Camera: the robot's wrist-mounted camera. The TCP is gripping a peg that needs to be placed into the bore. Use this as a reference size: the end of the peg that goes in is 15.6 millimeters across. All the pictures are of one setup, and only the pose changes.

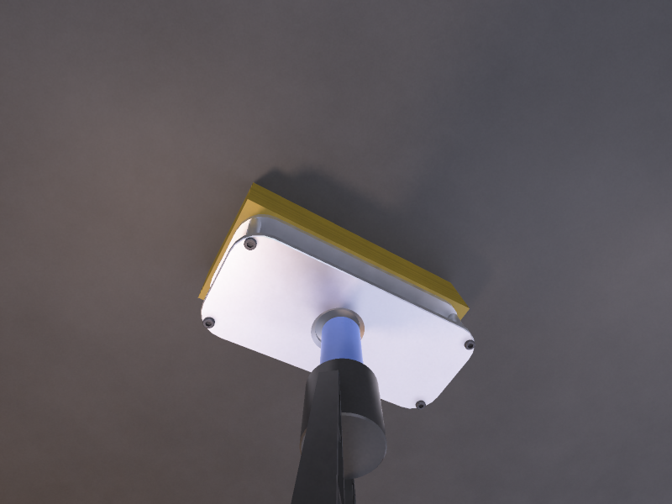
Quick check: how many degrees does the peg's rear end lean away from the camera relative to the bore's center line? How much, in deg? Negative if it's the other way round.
-5
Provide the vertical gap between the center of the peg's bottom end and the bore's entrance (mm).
3

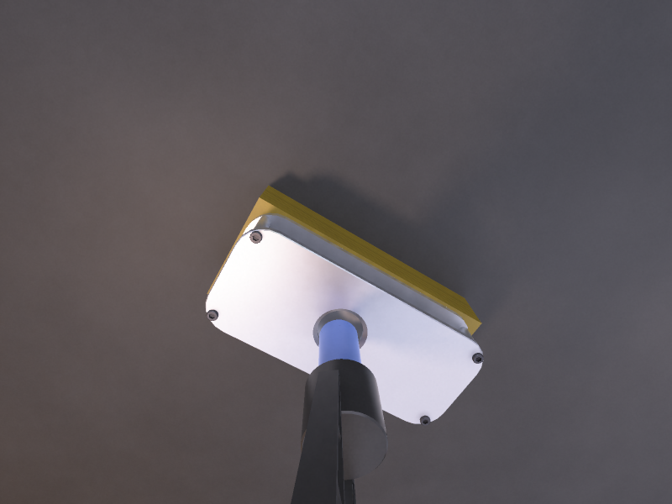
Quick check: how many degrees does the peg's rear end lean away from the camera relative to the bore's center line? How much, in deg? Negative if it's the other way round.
-1
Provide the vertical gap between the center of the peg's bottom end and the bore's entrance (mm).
1

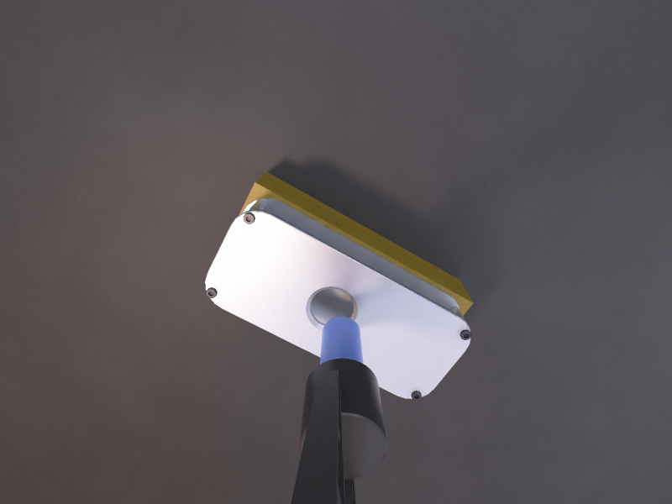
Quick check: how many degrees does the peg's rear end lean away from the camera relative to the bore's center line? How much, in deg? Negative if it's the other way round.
-1
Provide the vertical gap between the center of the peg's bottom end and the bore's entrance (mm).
12

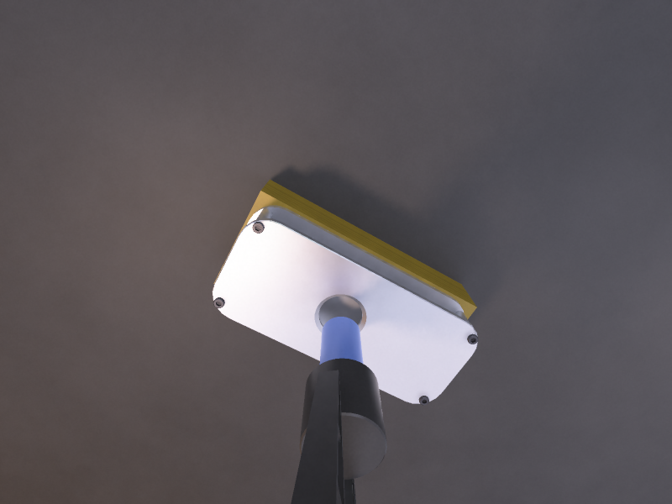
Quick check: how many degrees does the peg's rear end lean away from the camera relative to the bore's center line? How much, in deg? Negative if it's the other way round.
0
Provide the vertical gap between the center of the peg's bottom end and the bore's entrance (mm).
11

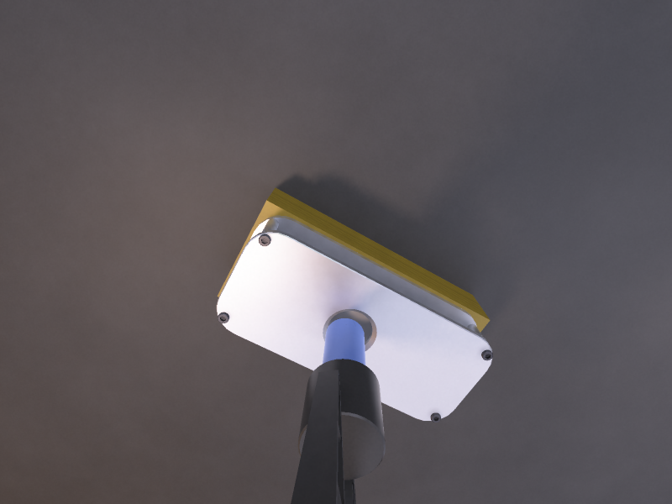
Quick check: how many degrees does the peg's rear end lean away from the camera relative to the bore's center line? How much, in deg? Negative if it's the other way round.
-1
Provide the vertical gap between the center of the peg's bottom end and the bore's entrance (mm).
2

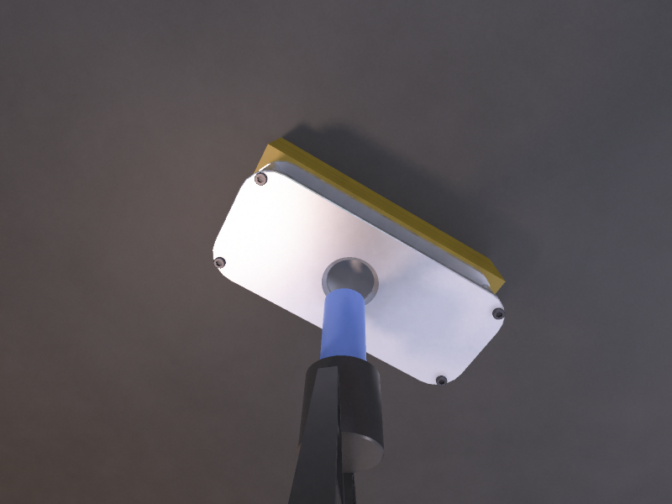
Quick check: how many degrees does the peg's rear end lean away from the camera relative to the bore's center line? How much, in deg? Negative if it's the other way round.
17
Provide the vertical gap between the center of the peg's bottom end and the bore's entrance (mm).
4

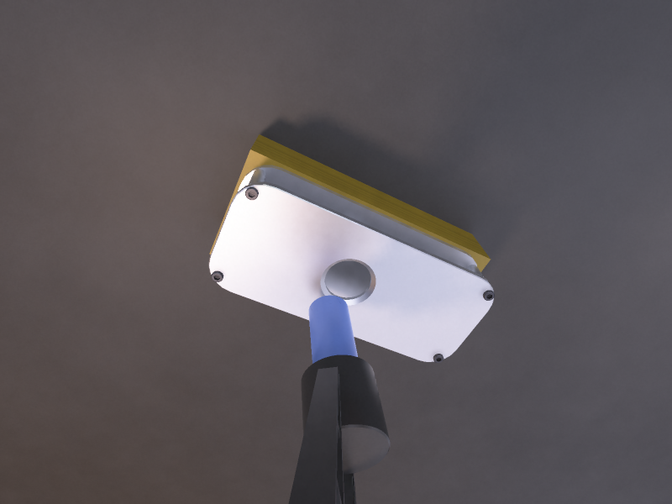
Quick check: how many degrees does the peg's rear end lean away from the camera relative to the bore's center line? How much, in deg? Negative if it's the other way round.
5
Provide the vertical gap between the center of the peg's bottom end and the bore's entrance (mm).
8

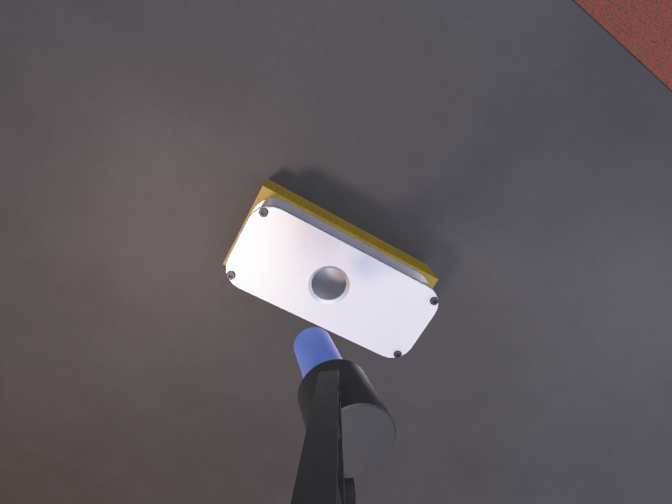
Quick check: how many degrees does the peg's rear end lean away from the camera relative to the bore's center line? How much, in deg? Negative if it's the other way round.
-3
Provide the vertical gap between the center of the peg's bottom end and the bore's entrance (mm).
56
